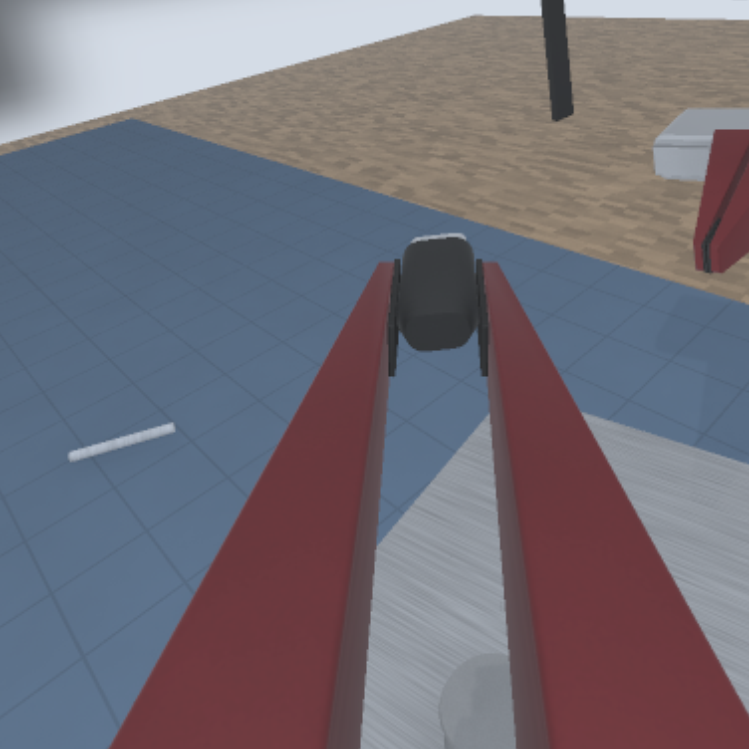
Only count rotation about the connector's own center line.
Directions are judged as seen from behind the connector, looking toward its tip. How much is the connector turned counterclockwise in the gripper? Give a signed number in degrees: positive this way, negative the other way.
7

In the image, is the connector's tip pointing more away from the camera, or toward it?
Away
